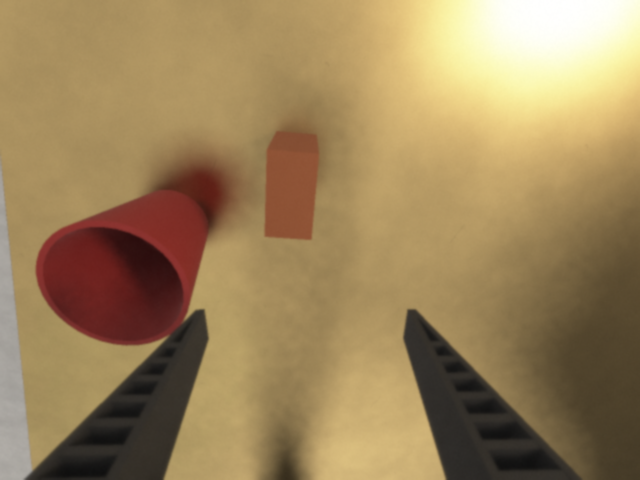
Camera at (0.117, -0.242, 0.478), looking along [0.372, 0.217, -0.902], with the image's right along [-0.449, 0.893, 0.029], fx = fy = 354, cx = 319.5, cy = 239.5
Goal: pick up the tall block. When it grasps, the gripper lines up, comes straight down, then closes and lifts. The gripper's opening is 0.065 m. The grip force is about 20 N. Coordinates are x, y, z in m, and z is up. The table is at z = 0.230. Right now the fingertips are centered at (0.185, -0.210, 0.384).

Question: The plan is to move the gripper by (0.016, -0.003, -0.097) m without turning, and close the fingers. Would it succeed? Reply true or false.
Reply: true

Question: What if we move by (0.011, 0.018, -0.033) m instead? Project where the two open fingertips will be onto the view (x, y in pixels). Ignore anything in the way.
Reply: (257, 308) and (406, 308)

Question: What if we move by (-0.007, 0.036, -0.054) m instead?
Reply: (314, 266) and (448, 266)

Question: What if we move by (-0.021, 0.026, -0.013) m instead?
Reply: (307, 283) and (488, 283)
